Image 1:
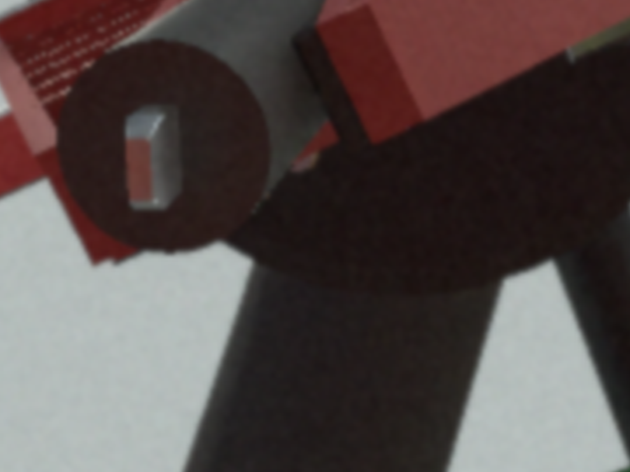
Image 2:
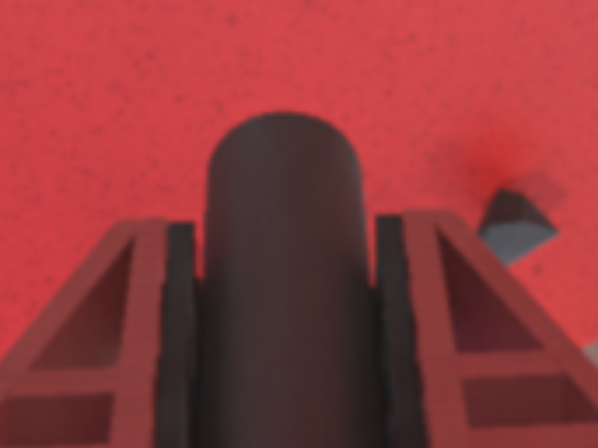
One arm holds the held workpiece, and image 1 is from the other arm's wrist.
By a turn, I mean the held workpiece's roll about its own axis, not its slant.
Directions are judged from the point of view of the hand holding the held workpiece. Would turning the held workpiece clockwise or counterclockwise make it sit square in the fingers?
clockwise
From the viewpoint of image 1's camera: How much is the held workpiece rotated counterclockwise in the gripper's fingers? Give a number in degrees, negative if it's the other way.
-23.9
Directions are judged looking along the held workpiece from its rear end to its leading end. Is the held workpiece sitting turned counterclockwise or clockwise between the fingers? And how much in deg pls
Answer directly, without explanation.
counterclockwise, 23.9 degrees
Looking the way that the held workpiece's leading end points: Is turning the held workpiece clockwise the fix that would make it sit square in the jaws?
yes
